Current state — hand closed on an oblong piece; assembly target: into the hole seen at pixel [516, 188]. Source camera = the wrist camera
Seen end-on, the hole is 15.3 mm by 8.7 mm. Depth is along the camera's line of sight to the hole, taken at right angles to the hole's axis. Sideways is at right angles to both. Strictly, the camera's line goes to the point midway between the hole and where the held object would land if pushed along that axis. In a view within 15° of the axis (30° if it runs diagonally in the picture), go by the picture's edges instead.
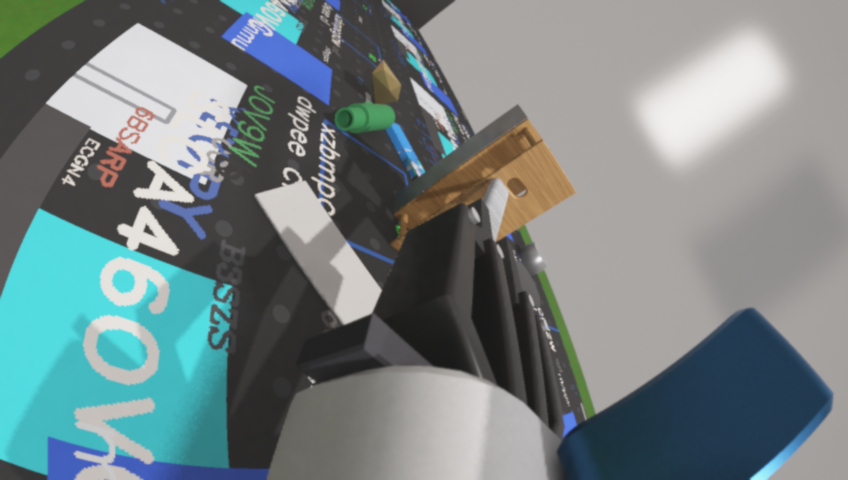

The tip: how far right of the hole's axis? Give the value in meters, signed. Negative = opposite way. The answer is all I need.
-0.010

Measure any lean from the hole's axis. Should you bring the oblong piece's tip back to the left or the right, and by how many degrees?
The left, 11°

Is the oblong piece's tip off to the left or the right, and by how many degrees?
The right, 11°

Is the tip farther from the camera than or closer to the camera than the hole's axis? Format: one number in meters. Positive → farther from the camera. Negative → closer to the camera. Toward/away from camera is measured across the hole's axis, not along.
-0.006

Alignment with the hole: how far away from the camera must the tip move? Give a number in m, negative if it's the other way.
0.006

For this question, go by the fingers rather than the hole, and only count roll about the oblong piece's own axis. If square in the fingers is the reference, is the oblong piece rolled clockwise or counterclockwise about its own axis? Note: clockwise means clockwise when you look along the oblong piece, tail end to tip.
Counterclockwise

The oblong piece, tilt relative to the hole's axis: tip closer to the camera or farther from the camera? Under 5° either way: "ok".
Farther

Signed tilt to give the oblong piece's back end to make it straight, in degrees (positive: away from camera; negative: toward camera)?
+18°

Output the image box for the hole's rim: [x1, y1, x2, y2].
[506, 178, 526, 198]

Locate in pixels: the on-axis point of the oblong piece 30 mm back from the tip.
(492, 207)

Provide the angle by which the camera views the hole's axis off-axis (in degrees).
36°

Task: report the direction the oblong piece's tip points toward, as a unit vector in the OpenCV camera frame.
[0.31, -0.48, 0.82]

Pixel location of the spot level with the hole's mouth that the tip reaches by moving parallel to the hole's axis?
(498, 185)

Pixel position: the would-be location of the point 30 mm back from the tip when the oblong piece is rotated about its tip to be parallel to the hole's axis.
(509, 220)
